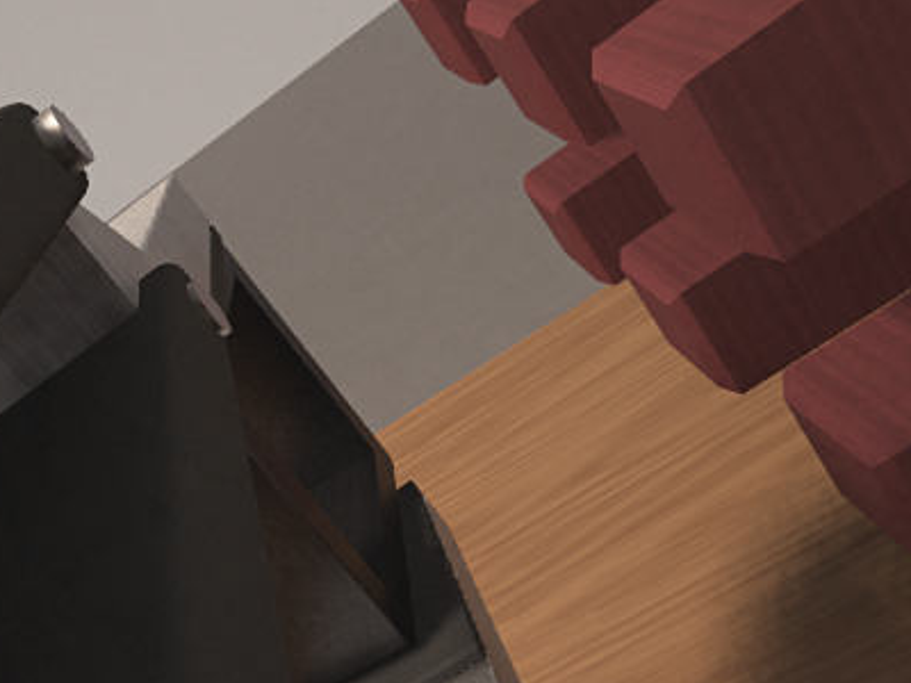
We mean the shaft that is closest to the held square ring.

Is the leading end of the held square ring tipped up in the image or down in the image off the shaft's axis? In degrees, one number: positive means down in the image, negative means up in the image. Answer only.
2

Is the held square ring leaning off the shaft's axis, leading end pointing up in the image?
No

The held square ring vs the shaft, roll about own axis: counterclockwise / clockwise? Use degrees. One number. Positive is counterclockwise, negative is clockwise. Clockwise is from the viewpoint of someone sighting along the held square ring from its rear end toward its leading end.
5

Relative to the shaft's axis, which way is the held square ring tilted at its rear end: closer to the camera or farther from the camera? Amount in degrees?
Farther, 6 deg

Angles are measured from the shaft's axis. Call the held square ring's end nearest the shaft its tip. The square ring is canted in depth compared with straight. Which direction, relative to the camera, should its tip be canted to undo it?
Away from the camera

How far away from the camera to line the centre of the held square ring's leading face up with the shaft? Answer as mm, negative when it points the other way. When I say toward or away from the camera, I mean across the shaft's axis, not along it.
0.4

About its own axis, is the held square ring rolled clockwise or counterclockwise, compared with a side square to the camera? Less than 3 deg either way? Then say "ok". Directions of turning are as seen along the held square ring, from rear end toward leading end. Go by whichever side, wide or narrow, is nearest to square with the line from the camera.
Clockwise

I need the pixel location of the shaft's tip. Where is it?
(666, 161)

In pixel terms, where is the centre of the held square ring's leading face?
(306, 420)

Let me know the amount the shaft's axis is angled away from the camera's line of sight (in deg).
78 deg

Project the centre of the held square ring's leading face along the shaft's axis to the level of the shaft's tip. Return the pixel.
(671, 167)
